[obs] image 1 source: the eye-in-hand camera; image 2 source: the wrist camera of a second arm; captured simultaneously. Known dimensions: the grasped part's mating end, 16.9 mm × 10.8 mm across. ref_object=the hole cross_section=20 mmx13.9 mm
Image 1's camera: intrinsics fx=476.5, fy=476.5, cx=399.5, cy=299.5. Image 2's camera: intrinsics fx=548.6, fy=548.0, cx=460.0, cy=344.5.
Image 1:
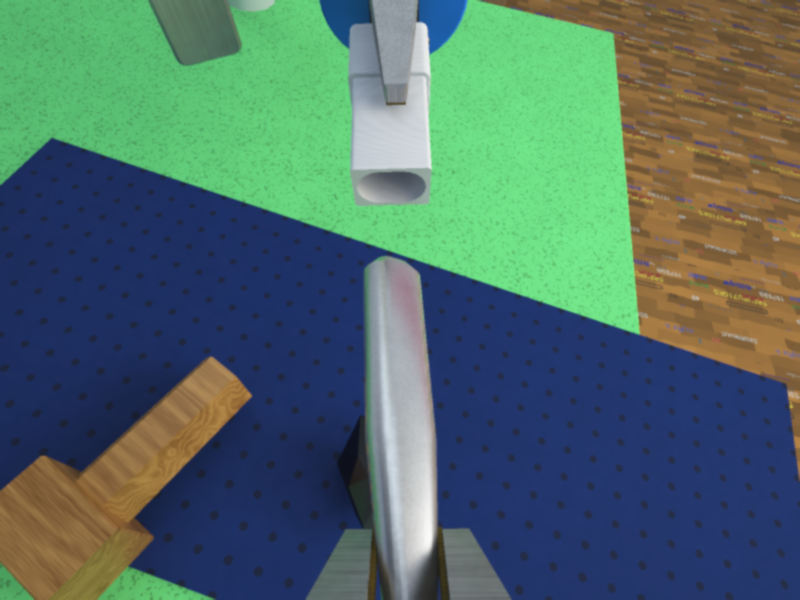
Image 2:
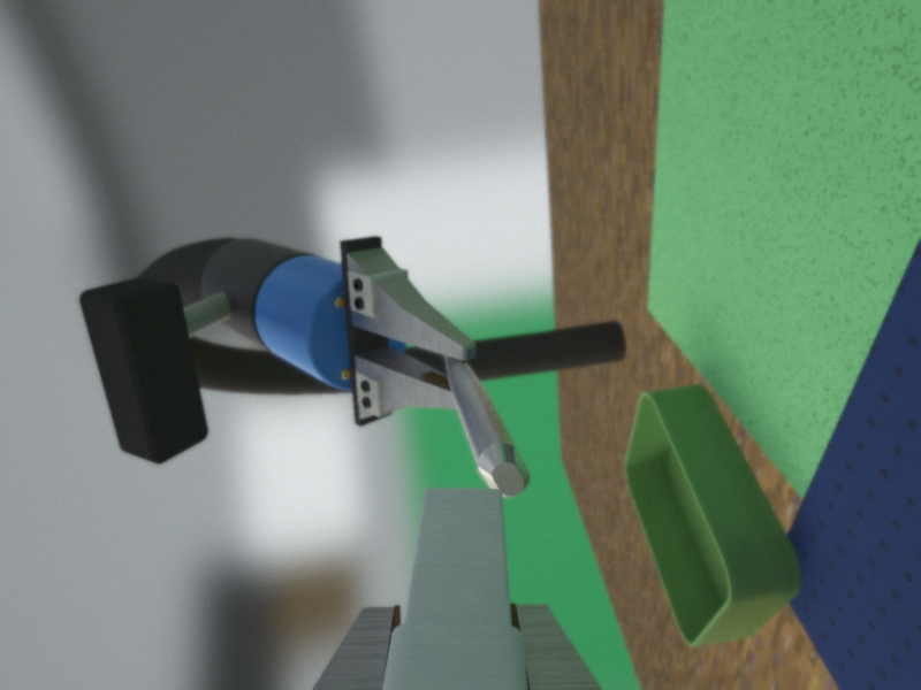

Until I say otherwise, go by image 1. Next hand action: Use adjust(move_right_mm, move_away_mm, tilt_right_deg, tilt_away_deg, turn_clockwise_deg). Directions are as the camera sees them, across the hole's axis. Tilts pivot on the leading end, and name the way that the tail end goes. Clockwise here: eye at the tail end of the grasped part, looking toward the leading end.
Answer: adjust(0.4, -10.7, -2, 11, -28)

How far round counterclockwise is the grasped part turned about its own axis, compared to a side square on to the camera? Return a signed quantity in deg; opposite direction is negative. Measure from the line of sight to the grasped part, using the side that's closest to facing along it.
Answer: -28

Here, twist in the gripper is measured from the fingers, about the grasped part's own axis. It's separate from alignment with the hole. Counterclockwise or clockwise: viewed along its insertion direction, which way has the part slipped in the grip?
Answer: It has slipped clockwise in the grip.

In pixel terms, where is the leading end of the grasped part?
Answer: [391, 265]

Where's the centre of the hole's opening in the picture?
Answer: [391, 187]

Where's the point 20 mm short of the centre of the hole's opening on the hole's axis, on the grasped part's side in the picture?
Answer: [392, 246]

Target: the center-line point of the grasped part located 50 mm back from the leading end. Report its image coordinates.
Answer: [400, 430]

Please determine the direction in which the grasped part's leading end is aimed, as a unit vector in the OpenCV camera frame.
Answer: [-0.05, -0.81, 0.59]

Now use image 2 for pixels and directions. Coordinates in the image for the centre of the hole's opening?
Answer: [463, 532]

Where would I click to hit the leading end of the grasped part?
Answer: [508, 479]

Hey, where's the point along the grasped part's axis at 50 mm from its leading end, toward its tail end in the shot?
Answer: [472, 400]

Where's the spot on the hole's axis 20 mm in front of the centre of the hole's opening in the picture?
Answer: [465, 480]

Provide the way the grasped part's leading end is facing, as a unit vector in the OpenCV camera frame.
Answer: [0.16, 0.30, -0.94]

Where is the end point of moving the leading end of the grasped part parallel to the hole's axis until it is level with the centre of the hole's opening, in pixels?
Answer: [513, 530]

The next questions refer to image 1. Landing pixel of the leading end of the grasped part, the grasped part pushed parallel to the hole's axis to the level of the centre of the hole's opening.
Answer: [390, 210]

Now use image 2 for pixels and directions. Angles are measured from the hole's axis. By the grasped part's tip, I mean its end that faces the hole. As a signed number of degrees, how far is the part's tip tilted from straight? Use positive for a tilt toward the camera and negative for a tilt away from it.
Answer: +2°

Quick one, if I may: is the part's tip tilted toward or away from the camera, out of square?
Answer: Toward
